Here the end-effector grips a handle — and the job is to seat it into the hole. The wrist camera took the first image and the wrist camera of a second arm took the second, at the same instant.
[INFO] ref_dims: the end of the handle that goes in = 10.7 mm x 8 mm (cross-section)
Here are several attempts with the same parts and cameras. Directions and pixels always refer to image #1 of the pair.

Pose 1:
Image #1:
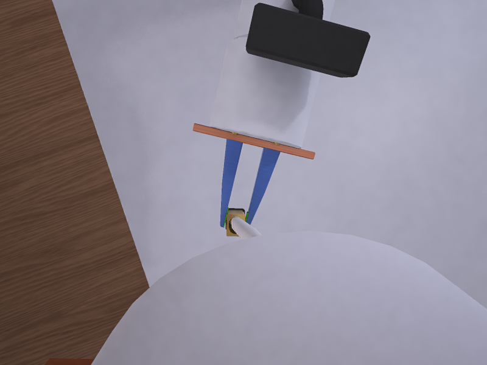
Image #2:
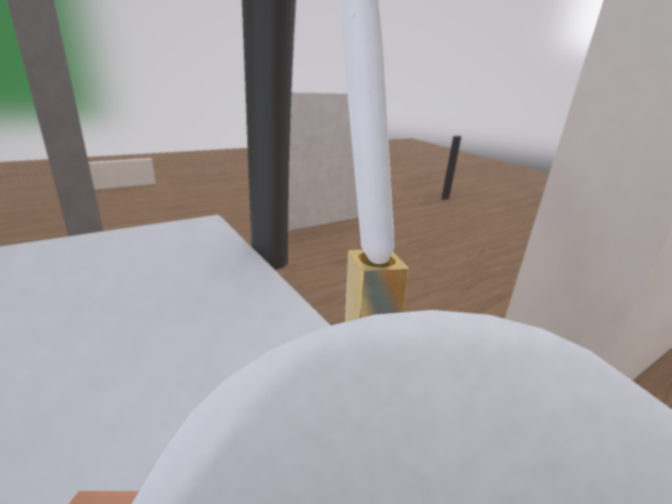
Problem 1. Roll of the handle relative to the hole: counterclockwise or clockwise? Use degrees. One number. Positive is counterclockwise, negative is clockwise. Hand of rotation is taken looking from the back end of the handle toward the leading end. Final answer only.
13
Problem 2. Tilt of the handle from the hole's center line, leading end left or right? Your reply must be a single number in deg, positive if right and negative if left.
-8
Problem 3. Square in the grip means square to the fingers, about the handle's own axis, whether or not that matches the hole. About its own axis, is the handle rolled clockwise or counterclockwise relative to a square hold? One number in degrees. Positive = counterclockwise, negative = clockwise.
13
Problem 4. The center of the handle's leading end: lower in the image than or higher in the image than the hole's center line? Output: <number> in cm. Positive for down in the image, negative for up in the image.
-0.16
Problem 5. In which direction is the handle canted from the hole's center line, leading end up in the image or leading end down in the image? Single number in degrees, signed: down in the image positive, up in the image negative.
0
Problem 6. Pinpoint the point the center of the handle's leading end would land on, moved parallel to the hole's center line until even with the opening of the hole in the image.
(235, 223)
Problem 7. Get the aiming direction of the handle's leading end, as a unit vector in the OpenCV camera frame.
[-0.18, 0.01, 0.98]

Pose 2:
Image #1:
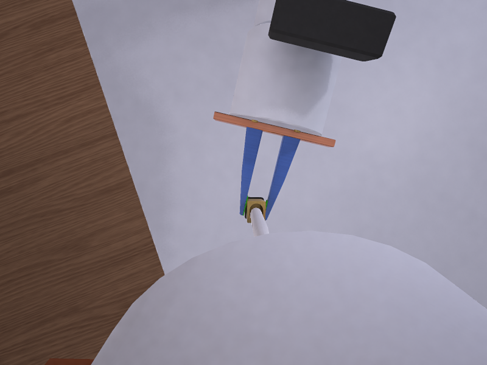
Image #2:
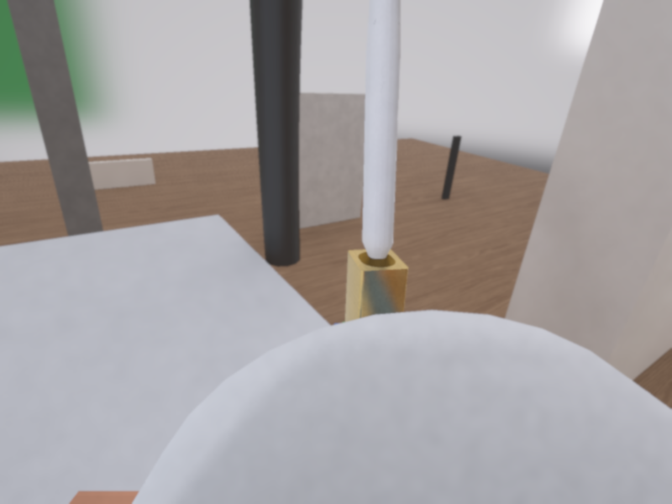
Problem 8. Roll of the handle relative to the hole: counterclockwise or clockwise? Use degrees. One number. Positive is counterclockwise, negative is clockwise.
0
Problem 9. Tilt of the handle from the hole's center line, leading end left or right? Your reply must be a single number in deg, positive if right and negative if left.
0
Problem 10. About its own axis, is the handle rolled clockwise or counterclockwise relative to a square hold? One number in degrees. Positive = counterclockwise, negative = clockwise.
0
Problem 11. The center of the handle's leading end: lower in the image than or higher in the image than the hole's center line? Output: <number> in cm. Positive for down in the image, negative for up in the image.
0.14
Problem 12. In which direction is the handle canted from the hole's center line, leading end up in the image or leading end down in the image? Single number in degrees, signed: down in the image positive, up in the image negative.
-5
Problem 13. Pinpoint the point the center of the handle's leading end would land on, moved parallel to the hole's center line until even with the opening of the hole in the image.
(255, 213)
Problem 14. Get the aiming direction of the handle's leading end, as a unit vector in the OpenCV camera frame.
[-0.01, -0.08, 1.00]
